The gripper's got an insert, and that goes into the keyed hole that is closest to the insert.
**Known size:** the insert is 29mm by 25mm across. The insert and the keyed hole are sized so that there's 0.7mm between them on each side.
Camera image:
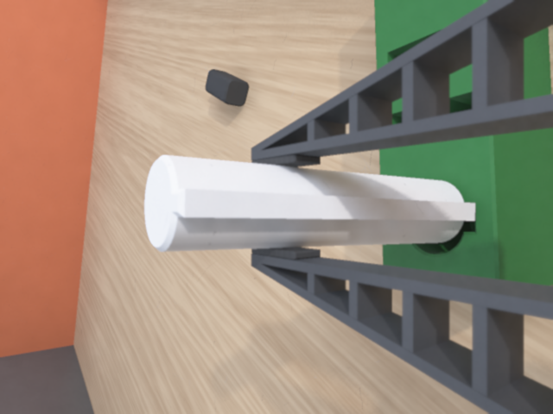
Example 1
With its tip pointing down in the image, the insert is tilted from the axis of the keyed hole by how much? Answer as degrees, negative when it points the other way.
1

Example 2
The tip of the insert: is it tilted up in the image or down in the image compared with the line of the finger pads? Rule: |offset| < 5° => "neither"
neither

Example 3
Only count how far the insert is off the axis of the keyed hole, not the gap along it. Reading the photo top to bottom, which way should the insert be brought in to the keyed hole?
Toward the bottom

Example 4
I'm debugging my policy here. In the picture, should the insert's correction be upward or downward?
Downward

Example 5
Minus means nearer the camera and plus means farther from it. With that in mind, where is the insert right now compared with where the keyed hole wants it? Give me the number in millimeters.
-3.1 mm

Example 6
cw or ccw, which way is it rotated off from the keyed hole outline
cw

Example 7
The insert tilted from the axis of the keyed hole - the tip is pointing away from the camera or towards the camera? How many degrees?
3° towards
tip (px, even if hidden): (438, 211)
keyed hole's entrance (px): (433, 222)
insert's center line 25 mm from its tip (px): (396, 210)
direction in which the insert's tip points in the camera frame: [0.84, 0.02, 0.54]
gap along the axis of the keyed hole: 0.8 mm
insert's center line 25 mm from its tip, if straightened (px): (399, 211)
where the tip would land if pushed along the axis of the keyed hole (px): (439, 211)
